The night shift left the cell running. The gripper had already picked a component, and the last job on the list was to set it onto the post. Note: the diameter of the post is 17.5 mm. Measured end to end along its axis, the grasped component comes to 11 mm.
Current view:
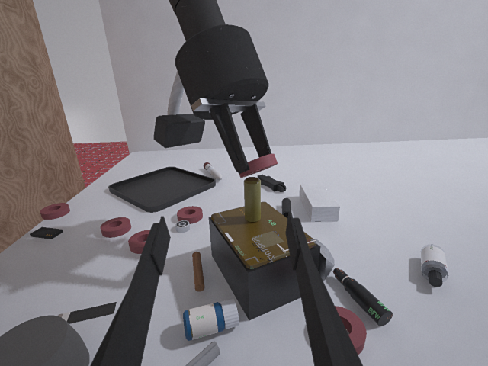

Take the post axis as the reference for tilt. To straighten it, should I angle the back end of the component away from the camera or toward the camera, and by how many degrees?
Toward the camera, 23 degrees
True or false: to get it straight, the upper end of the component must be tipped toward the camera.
True
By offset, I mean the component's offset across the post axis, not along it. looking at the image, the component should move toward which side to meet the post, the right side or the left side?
the left side
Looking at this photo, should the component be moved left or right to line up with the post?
It should be moved left.
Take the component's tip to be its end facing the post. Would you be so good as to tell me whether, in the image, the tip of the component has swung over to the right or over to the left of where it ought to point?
It has swung 20° over to the right.
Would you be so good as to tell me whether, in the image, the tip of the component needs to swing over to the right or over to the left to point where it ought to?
It needs to swing 20° over to the left.
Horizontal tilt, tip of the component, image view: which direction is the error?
Right
